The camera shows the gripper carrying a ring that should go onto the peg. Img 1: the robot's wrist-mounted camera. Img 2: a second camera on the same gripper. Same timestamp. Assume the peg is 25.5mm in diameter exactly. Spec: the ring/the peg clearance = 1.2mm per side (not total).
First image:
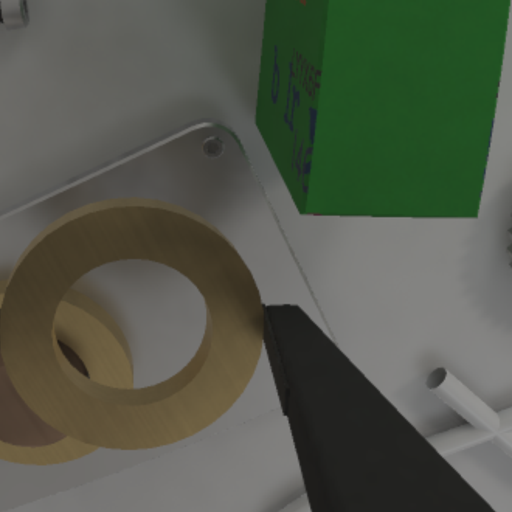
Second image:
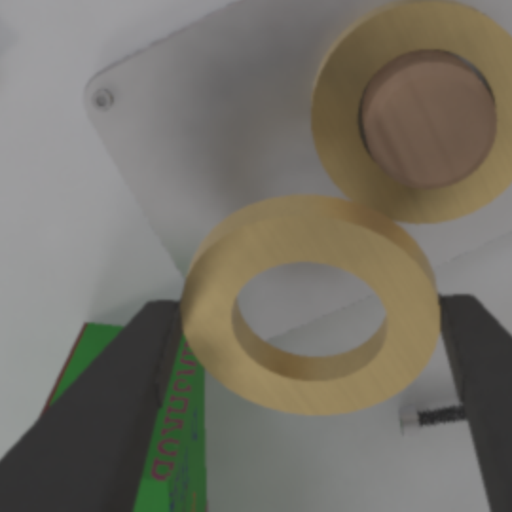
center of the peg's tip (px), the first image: (23, 406)
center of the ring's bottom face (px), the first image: (130, 320)
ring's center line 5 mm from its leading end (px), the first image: (132, 330)
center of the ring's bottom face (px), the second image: (311, 300)
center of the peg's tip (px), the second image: (433, 130)
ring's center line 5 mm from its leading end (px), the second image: (309, 317)
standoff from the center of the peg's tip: 13 mm
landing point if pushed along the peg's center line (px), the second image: (312, 268)
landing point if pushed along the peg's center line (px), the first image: (130, 288)

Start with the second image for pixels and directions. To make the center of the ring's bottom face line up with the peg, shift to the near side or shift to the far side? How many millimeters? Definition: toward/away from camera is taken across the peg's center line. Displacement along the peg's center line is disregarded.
near side, 25 mm

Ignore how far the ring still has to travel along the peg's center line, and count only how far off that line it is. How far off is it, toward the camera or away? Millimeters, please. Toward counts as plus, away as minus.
-25 mm

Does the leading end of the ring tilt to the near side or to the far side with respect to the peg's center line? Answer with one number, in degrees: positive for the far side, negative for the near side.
-8

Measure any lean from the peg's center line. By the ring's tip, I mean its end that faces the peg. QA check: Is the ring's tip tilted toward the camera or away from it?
The tip is tilted 8° toward the camera.

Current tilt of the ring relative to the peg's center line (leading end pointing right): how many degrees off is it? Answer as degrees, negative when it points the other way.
+5
